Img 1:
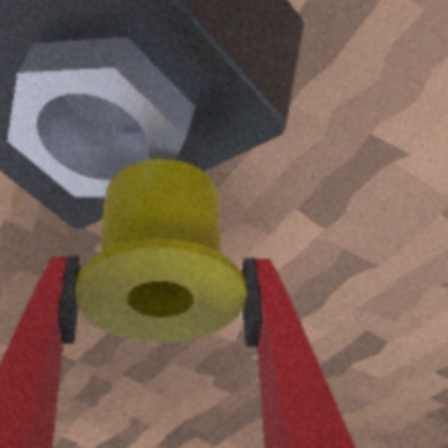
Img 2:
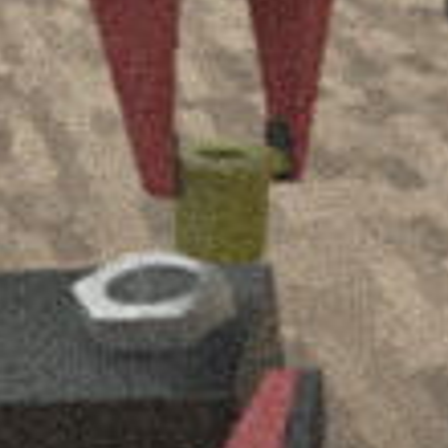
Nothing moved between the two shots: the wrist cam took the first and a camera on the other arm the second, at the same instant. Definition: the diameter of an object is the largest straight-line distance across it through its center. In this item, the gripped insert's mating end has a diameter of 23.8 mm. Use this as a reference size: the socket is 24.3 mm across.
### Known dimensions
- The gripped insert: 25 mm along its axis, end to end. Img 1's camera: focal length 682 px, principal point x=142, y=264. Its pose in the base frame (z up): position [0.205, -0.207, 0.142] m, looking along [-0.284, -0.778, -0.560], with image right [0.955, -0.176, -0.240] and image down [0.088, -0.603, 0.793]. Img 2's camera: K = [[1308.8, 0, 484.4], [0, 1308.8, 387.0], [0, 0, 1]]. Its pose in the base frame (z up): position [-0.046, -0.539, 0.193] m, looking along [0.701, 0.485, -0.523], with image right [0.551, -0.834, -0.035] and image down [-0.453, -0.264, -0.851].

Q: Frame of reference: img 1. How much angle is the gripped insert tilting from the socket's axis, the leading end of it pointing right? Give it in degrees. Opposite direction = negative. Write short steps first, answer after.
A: Leading end at x=161, y=199
20 mm back along its center line: x=160, y=277
If it were straight, that would be at x=138, y=276
The difference has a component of 21.0 px right
At about 5.15 px/mm, that's 21.0 / 5.15 = 4.1 mm
Its tail end leans asin(4.1 / 20) = 12° that way, so its leading end points left
Answer: -12
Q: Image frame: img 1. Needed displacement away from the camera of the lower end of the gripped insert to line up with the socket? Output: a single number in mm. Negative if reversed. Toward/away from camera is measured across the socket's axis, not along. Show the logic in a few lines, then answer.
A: Img 1: leading end at x=161, y=199, socket at x=92, y=139
Img 2: leading end at x=219, y=250, socket at x=151, y=283
Let g be the gap along the axis, d the offset away from img 1's camera, and s the offset to the right in img 1
s ≈ 17.8 mm
In img 1 it looks 5.8 mm out along the axis: 0.74 g + 0.67 d - 0.06 s = 5.8
In img 2 it looks 5.5 mm out along the axis: 0.9 g - 0.42 d + 0.11 s = 5.5
Solving: g = 5.8 mm, d = 3.9 mm
Answer: -3.9
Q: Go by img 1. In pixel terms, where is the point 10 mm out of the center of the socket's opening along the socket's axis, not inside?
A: x=78, y=174
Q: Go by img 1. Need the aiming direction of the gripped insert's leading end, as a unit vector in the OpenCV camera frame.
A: [0.03, -0.81, 0.59]
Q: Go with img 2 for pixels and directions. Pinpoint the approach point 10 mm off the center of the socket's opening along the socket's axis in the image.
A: x=145, y=248
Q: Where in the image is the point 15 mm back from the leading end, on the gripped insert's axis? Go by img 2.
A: x=221, y=193
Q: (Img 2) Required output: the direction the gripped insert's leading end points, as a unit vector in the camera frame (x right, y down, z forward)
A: [-0.10, 0.92, 0.37]
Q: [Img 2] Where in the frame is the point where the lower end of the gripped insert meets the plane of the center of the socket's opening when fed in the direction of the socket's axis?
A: x=223, y=271
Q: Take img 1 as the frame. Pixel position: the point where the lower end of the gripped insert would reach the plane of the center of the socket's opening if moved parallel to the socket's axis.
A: x=167, y=180
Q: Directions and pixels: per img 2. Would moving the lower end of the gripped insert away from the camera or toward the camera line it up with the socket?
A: Toward
